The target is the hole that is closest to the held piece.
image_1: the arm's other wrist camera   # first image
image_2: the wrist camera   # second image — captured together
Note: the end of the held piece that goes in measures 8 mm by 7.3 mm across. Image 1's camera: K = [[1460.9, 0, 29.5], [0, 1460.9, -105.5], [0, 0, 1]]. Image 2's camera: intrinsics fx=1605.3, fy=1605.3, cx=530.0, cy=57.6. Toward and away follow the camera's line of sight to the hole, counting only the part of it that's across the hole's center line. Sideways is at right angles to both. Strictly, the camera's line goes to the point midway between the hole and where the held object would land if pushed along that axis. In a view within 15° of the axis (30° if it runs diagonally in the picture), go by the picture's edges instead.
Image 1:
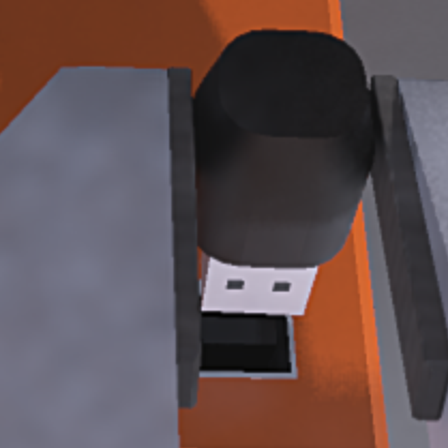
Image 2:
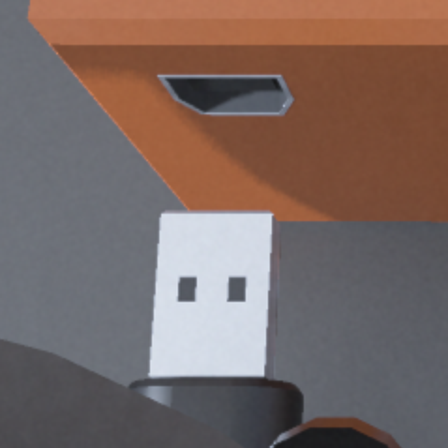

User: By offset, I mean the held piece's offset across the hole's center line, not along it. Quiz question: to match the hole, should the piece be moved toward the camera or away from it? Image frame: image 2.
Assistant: Toward it
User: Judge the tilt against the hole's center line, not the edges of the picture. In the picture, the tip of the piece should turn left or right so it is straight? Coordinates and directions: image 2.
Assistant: right
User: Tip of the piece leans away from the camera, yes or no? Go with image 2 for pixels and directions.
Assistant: No
